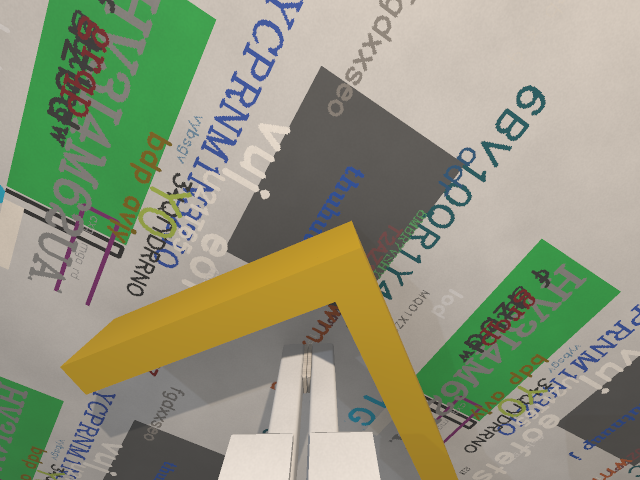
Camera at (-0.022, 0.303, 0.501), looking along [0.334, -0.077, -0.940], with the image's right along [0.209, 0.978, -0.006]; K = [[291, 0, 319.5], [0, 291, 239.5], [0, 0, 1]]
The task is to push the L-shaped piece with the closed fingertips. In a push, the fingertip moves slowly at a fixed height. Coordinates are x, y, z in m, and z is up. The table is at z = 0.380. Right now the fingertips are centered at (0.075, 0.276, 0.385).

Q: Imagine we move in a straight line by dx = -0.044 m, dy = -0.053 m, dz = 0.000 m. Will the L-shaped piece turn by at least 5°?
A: Yes.

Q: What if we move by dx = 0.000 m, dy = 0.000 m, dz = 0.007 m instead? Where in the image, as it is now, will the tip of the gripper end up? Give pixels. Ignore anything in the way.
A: (308, 361)
